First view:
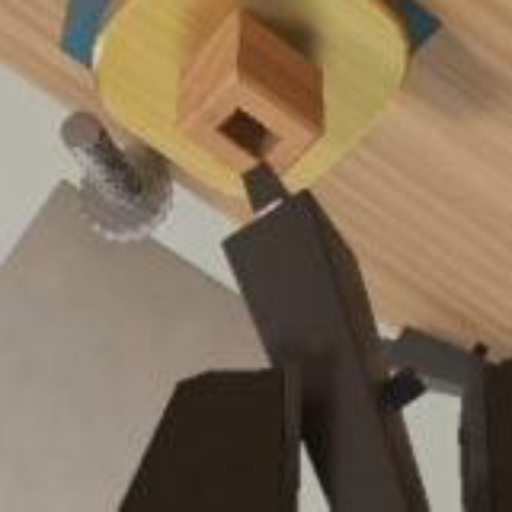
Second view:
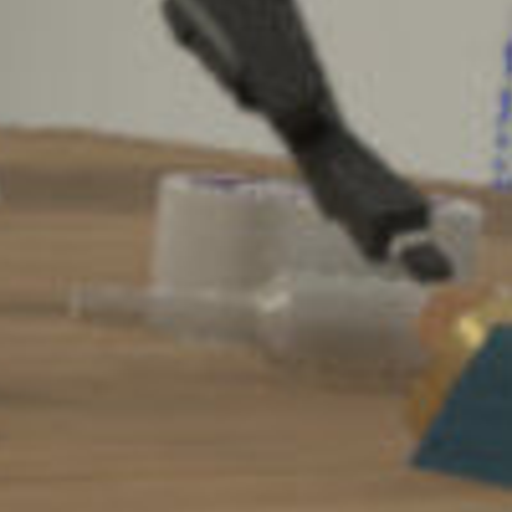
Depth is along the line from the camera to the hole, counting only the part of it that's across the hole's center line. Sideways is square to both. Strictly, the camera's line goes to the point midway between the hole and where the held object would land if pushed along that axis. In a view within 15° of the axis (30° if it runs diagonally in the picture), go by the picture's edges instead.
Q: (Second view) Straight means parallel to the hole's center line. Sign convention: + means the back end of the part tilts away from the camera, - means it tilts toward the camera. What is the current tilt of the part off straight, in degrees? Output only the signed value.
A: +10

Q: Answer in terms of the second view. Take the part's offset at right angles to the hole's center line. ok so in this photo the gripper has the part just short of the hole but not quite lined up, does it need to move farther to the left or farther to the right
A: farther to the left

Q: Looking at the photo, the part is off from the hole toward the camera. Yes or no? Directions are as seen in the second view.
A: No
